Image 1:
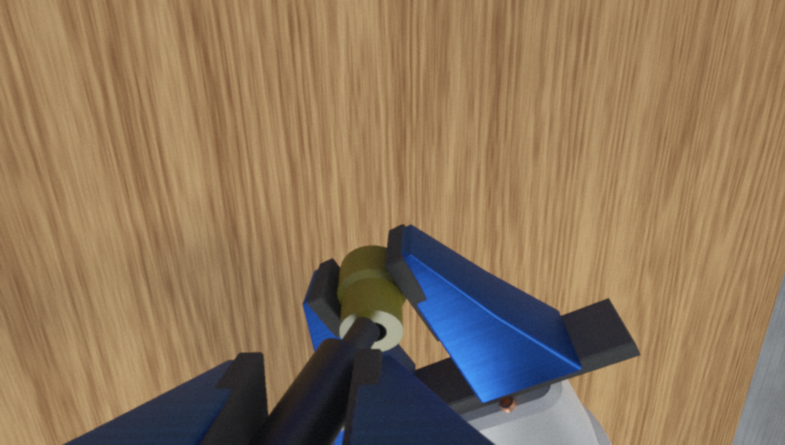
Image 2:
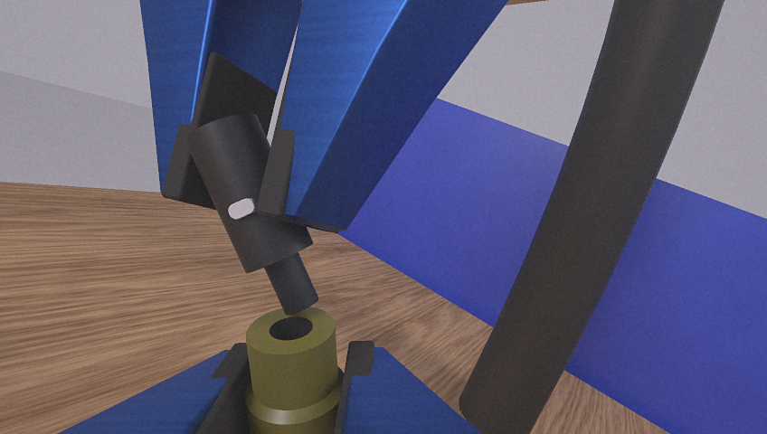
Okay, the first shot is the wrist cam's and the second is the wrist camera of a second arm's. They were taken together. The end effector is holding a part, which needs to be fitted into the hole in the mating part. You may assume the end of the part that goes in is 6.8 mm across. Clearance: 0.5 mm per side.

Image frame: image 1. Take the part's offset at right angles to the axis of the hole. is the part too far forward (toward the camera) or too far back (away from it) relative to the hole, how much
too far forward, 4.2 mm
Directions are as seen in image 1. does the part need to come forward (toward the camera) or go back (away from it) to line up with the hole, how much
back, 4.2 mm
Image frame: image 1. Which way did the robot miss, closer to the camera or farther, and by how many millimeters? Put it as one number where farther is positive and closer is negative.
-4.2 mm
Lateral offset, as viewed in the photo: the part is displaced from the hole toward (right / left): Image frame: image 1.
Left
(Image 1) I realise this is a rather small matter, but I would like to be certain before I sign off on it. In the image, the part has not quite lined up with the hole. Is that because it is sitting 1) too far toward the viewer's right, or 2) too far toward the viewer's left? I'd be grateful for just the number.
2
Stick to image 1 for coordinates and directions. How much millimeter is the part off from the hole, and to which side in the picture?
1.0 mm to the left
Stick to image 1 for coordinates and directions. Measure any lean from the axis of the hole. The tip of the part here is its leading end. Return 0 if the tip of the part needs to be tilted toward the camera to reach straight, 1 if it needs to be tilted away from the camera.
1
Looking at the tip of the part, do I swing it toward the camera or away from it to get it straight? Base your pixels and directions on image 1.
Away
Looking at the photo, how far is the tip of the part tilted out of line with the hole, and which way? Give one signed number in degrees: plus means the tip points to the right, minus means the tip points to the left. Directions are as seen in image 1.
26°
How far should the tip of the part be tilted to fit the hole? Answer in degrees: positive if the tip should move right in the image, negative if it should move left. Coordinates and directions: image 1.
-26°
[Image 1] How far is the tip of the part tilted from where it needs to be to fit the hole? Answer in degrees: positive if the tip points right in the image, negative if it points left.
+26°
